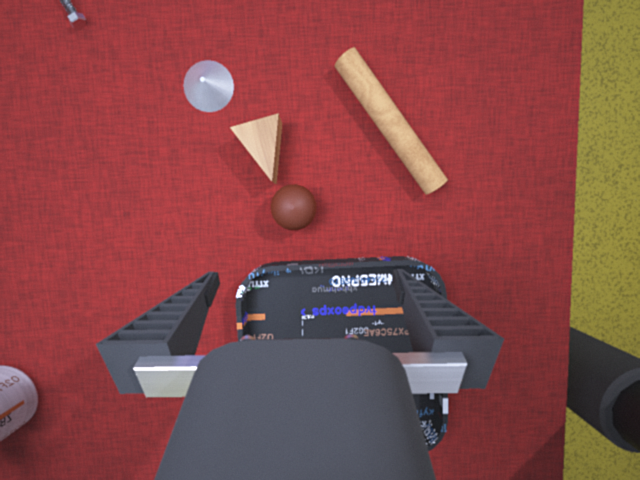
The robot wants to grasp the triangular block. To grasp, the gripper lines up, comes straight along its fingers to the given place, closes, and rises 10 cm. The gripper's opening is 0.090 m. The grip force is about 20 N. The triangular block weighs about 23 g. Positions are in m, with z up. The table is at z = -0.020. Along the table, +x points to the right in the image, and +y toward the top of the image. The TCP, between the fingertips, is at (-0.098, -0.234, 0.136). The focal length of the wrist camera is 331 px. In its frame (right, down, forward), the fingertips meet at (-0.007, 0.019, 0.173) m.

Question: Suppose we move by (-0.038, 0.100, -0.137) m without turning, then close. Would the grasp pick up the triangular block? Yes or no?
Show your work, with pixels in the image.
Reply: Open fingertips: (219, 137) and (318, 136)
Their height above the table: 0.019 m
Way in: clear.
The fingers overlap it by 0.016 m from their tips.
Width at the pads: 0.034 m
Once gripped, the pads press on it about 20° from head-on.
Weight: about 23 g
Center of mass: (263, 144)
The pads can hold that.
Answer: Yes

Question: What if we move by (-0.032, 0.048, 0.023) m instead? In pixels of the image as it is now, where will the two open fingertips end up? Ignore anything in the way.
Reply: (127, 180) and (332, 178)

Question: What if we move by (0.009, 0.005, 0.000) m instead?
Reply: (236, 267) and (409, 265)
